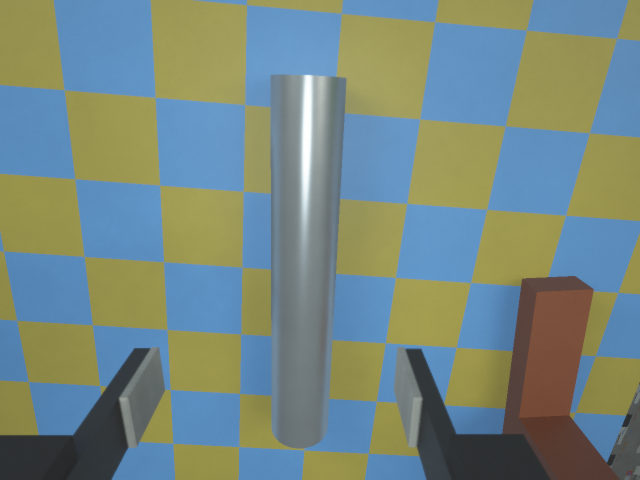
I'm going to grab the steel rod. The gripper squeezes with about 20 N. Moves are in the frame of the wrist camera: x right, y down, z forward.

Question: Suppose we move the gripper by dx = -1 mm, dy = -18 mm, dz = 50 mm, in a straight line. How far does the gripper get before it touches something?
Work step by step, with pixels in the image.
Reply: Path of the gripper's tip: [279, 368] to [289, 288]
Height above the table: 95 mm to 42 mm
Nothing is in the way.
Answer: All the way

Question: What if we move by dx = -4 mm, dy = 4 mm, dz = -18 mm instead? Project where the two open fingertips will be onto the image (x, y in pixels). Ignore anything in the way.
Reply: [119, 406] and [391, 405]

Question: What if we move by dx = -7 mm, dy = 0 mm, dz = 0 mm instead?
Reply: [138, 368] and [370, 368]
